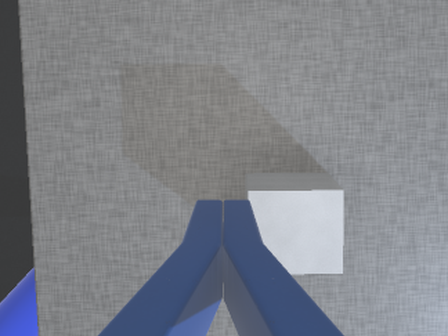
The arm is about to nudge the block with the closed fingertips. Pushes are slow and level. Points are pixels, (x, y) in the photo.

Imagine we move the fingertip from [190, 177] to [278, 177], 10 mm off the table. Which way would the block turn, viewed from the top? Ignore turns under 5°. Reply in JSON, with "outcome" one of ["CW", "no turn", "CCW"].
{"outcome": "CW"}
